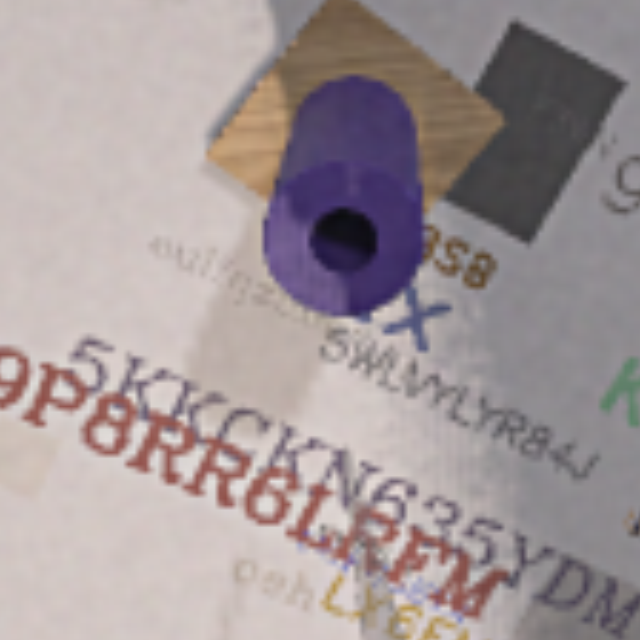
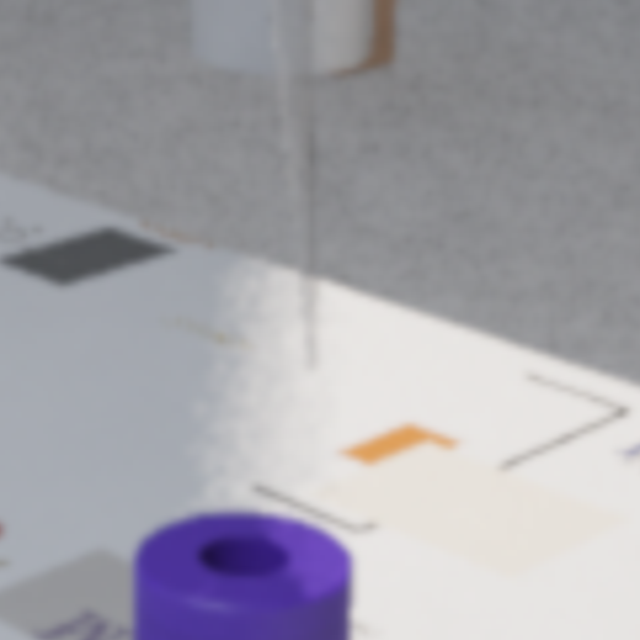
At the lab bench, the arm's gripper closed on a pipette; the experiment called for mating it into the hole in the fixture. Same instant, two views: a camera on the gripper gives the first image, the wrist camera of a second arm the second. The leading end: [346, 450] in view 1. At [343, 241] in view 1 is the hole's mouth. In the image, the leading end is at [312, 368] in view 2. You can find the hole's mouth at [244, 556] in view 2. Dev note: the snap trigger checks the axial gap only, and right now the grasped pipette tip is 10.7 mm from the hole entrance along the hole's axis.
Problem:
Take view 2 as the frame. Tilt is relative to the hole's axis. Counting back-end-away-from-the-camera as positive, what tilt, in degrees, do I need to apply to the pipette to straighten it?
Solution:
-6 degrees

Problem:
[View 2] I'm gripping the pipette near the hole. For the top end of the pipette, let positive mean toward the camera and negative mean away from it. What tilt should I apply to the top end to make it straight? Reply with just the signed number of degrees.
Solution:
6

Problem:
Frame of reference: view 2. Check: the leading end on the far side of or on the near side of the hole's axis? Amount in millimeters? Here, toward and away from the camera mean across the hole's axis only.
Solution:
Far side, 26 mm

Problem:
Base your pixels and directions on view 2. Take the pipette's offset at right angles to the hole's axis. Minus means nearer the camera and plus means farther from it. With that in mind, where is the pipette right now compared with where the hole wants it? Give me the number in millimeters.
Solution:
+26 mm

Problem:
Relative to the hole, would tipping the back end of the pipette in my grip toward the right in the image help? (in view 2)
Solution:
Yes

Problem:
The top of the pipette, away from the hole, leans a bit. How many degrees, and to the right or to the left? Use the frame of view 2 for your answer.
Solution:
5° to the left

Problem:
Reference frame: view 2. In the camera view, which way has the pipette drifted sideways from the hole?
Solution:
To the right

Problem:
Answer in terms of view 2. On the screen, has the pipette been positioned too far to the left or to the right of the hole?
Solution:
It has been positioned too far to the right.

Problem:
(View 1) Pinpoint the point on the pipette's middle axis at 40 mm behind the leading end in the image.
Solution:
[378, 617]

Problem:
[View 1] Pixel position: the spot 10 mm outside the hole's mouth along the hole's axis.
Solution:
[341, 262]

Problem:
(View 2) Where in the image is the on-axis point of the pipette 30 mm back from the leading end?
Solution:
[296, 106]

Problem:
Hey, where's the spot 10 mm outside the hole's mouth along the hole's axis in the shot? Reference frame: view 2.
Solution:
[246, 468]

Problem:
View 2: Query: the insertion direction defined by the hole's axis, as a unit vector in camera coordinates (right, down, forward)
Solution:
[-0.02, 0.94, 0.34]

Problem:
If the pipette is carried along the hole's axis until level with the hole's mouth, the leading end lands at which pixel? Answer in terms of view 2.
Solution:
[309, 455]

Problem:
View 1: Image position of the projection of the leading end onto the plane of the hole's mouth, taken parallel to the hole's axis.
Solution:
[348, 419]
